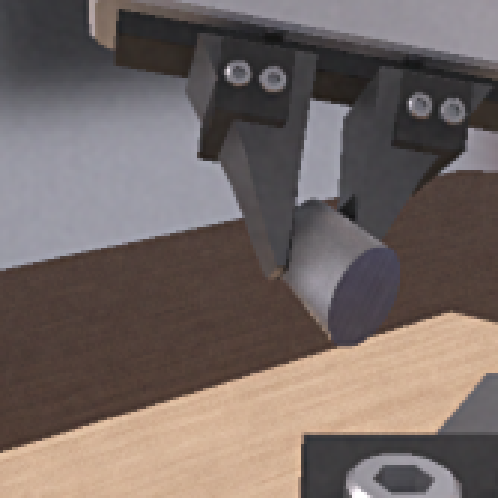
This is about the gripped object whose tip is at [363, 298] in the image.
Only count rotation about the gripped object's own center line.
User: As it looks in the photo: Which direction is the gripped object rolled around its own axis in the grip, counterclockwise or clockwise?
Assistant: clockwise
